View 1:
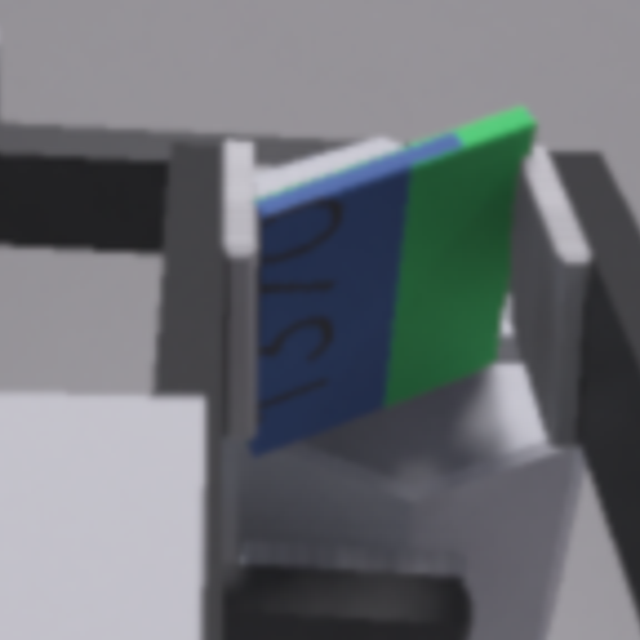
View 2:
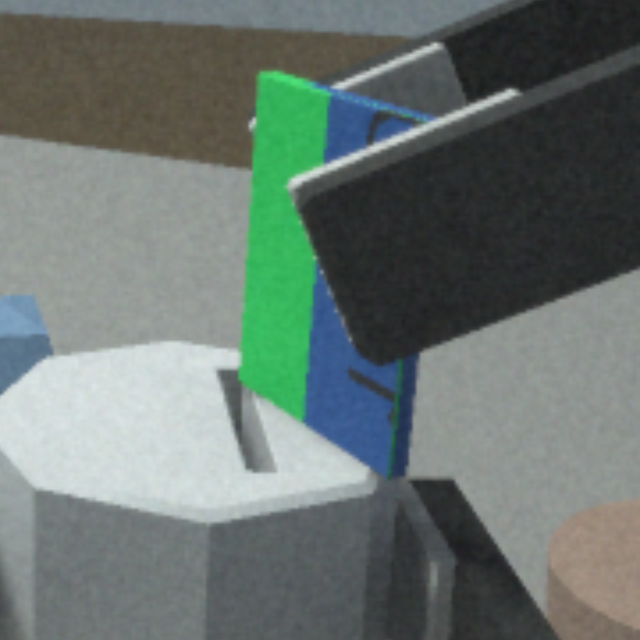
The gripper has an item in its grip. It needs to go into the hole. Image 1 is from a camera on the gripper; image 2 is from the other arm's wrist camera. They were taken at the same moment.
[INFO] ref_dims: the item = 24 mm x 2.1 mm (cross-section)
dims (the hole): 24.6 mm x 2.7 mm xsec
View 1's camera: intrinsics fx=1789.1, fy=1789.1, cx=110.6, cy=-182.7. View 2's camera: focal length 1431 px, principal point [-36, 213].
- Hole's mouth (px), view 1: [400, 346]
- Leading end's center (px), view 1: [371, 402]
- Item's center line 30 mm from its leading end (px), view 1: [395, 176]
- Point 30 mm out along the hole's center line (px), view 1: [424, 114]
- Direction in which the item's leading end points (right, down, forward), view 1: [0.03, 0.79, 0.61]
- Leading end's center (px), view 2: [315, 426]
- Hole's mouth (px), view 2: [245, 414]
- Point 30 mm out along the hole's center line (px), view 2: [259, 111]
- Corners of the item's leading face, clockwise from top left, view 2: [237, 382], [255, 379], [406, 477], [387, 480]
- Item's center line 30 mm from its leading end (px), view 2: [341, 115]
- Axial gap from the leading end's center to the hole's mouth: 0.2 mm
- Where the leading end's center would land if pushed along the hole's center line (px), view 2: [315, 428]
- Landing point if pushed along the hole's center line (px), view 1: [371, 403]
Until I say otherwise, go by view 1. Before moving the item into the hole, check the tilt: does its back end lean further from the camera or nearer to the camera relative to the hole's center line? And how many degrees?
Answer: Nearer, 1°
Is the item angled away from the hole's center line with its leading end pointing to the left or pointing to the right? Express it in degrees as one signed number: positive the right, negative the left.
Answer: -1
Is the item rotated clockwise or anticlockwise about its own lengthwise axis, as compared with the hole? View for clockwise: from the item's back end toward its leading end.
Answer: Anticlockwise
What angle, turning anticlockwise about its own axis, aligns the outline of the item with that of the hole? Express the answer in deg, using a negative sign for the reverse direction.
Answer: -25
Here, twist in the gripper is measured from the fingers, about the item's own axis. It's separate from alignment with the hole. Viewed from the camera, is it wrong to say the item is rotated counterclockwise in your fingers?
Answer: No
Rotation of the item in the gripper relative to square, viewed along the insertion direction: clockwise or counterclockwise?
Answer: Counterclockwise
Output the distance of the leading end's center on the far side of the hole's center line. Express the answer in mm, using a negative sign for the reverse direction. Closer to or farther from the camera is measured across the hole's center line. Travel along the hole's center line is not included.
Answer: -6.6
